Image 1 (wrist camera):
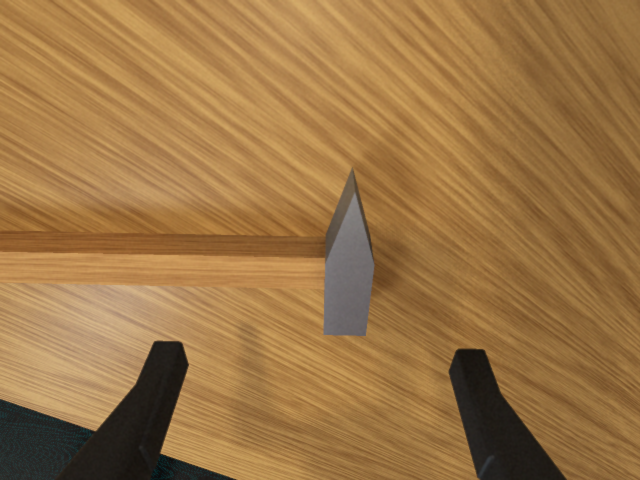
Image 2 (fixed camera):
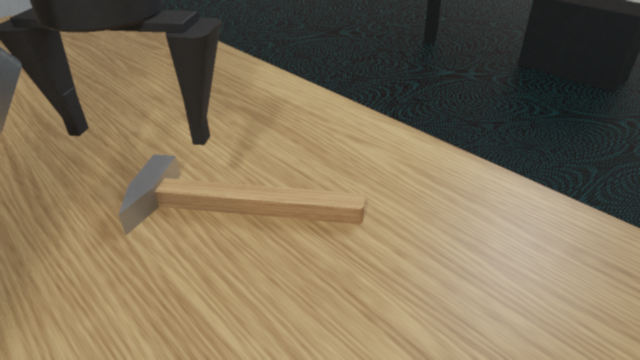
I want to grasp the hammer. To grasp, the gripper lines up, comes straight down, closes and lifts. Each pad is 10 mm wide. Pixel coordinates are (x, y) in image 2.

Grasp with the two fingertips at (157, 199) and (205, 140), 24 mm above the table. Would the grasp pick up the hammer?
No.
